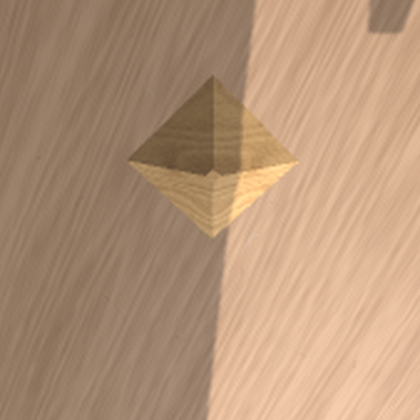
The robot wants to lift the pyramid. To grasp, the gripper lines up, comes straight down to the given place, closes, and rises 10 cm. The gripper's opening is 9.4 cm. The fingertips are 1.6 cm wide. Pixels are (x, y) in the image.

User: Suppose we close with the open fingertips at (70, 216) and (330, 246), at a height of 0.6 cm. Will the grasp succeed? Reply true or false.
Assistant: false
